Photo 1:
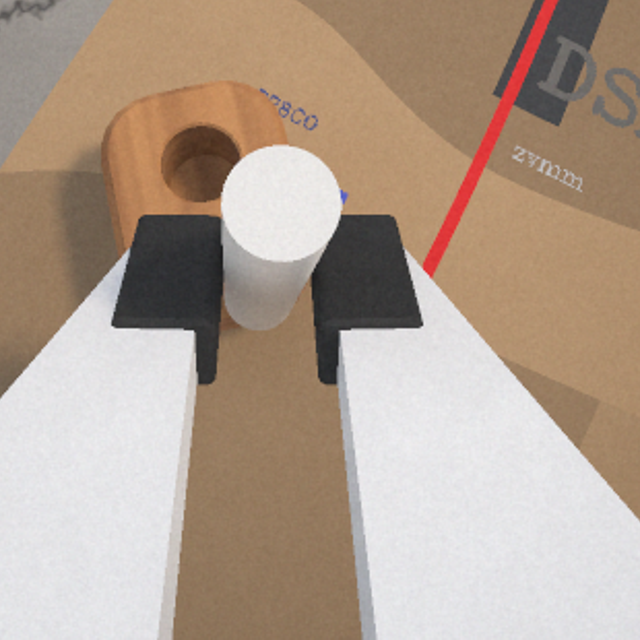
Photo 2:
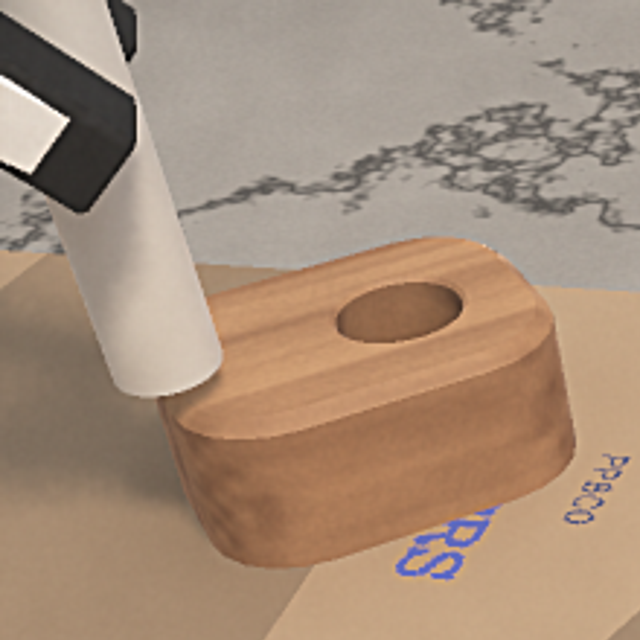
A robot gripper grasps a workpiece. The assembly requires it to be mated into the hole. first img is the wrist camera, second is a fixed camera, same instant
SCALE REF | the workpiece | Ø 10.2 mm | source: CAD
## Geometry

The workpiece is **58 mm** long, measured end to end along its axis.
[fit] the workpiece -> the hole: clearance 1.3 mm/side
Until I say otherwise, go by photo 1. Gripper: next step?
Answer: Swing the workpiece's top 2° left, pivoting on its tip. Move the workpiece 9 mm left and 22 mm up in the image. Then slide it straight in.
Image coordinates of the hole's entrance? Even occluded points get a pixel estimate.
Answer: (200, 162)
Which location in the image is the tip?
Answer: (258, 296)
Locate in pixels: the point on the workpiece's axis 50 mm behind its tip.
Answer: (276, 223)
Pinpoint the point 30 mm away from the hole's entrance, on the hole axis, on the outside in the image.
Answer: (184, 89)
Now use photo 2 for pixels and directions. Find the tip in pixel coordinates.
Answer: (168, 366)
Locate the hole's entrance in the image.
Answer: (398, 308)
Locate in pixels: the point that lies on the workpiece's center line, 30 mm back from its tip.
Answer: (63, 69)
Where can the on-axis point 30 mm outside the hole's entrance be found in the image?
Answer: (331, 19)
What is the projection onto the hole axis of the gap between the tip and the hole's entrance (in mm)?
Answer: 3 mm
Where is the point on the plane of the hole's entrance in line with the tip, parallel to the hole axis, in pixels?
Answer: (177, 395)
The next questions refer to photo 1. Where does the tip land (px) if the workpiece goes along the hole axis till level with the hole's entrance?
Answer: (259, 299)
